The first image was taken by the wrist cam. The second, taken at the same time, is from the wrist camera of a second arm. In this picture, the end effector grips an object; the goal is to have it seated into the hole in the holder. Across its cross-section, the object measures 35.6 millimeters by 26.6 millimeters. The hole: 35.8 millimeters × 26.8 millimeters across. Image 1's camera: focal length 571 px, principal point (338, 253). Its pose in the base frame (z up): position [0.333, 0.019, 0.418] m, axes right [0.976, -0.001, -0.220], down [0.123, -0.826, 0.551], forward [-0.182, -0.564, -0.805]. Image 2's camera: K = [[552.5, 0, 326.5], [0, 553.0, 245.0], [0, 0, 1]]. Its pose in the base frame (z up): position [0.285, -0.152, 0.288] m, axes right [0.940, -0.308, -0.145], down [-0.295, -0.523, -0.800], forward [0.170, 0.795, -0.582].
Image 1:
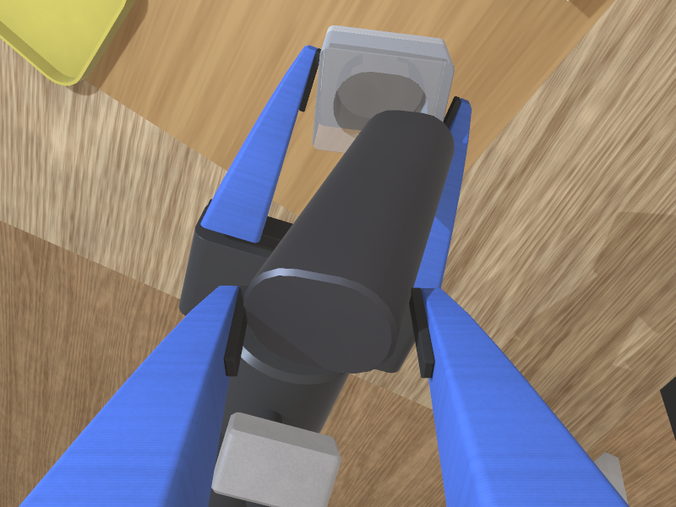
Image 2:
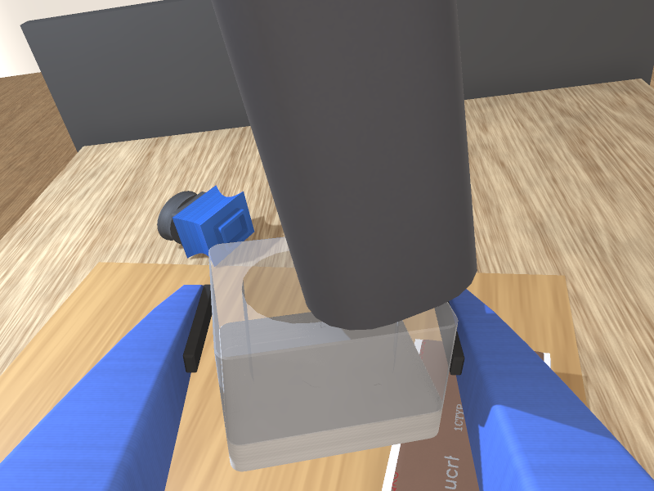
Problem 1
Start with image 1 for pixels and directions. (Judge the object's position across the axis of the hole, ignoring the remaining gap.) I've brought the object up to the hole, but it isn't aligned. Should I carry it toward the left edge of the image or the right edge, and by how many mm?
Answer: The left edge, 9.4 mm

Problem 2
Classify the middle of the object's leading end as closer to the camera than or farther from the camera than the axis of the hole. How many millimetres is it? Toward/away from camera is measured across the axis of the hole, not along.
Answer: Farther, 12.7 mm

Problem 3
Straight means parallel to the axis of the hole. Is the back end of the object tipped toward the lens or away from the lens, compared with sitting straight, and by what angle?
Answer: Toward the lens, 4°

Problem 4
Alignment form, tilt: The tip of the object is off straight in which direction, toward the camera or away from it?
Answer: The tip is off straight by 4° away from the camera.

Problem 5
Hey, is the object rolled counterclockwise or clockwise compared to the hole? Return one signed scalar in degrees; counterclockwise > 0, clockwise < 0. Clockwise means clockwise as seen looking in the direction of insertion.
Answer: 5

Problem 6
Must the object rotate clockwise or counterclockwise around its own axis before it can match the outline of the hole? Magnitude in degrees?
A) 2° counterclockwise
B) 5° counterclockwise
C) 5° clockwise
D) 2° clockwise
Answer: C

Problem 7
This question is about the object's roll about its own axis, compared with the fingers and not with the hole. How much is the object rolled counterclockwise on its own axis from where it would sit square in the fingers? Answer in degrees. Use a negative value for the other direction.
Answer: 0

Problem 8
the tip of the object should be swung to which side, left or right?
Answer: left

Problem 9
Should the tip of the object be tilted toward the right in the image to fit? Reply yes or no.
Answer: no
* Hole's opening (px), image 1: (380, 108)
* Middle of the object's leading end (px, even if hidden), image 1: (407, 144)
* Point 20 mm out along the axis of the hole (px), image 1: (380, 129)
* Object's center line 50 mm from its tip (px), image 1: (378, 202)
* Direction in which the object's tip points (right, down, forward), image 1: [0.28, -0.51, 0.82]
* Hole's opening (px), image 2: (323, 280)
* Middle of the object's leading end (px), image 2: (390, 279)
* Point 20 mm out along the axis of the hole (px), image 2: (323, 201)
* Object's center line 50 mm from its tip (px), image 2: (341, 28)
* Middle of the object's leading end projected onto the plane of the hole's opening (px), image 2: (388, 303)
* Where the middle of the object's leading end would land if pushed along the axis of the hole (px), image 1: (406, 138)
